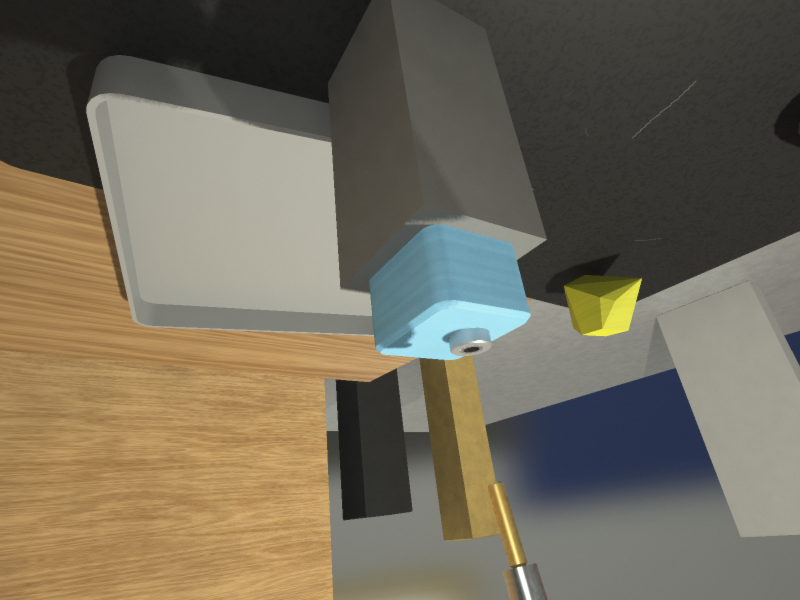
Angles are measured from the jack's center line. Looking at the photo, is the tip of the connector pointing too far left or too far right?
It's pointing too far left.
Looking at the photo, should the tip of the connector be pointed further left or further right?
It should be pointed further right.
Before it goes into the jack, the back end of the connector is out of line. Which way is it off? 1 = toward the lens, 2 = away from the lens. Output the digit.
1
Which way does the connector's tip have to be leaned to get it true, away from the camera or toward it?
Toward
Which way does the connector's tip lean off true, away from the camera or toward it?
Away
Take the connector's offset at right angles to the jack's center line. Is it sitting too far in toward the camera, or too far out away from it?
Too far out away from it
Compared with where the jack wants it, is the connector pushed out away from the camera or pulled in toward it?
Pushed out
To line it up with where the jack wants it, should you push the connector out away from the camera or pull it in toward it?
Pull in
